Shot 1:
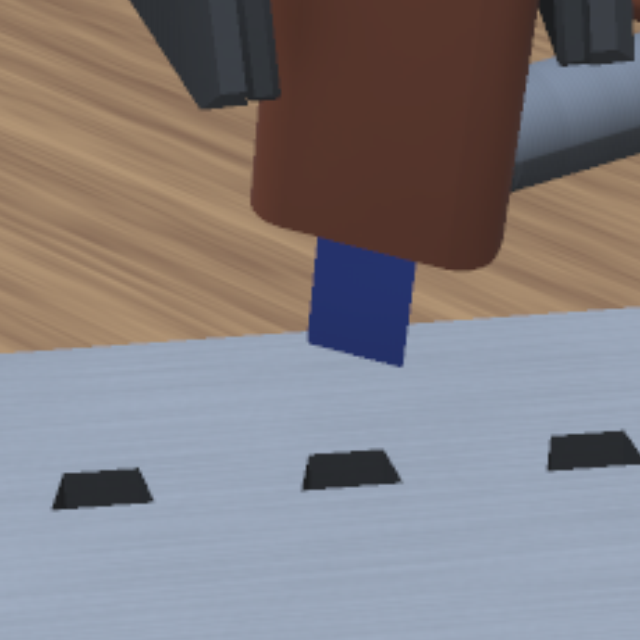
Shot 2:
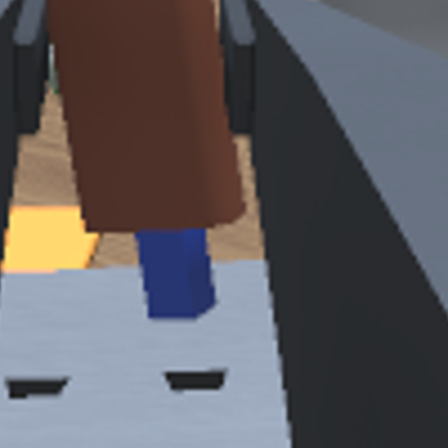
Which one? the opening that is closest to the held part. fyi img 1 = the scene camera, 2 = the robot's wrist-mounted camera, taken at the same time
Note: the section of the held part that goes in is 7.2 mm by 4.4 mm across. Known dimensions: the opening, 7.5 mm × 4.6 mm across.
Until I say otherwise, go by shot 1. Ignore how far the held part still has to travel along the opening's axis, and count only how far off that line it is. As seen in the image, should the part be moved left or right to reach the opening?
Left
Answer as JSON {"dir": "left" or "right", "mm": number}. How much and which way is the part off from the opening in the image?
{"dir": "right", "mm": 1.3}
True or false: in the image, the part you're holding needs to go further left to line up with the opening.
True
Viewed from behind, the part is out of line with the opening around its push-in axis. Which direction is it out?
Clockwise
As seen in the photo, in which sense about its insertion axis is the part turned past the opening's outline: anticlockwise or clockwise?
clockwise
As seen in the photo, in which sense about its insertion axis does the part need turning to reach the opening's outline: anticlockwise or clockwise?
anticlockwise
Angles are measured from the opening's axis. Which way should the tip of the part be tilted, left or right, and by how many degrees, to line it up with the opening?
Right, 7 degrees
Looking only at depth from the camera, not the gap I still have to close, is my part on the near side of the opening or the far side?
It's on the far side.
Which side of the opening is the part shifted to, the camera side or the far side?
The far side, 2.5 mm.
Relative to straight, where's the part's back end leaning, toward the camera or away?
It's leaning toward the camera.
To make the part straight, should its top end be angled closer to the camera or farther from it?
It should be angled farther from the camera.
